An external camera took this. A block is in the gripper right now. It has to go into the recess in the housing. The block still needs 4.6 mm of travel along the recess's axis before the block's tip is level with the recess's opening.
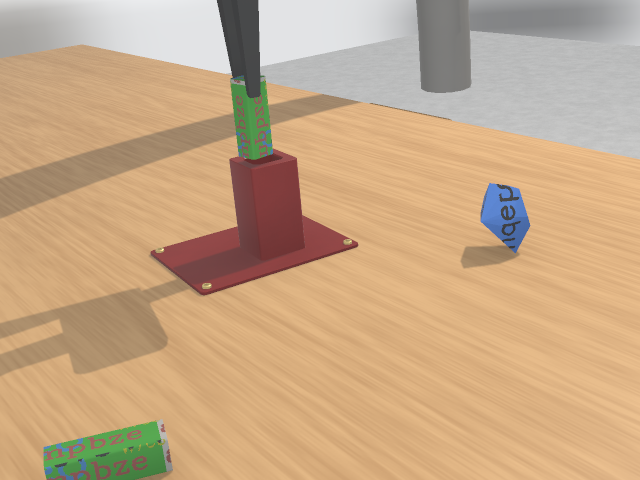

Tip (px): [255, 154]
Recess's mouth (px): [262, 158]
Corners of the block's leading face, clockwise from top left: [237, 155], [257, 149], [274, 153], [254, 159]
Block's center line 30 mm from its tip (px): [250, 104]
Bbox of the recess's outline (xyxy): [241, 152, 284, 165]
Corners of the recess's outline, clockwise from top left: [241, 158], [268, 152], [284, 158], [256, 165]
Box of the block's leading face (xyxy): [237, 149, 274, 159]
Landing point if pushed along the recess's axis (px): [256, 162]
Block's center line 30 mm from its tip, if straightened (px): [250, 104]
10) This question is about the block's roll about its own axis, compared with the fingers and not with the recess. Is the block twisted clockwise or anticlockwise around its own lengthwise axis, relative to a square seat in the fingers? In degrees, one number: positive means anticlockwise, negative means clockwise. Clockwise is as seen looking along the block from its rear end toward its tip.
22
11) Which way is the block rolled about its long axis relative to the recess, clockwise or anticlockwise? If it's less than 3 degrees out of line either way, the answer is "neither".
Anticlockwise
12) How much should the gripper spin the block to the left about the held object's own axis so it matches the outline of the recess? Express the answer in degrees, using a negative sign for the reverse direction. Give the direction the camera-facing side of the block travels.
12
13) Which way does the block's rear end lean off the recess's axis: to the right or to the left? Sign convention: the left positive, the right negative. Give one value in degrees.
0
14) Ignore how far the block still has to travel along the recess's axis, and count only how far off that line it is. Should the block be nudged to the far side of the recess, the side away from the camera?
Yes
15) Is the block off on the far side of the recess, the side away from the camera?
No
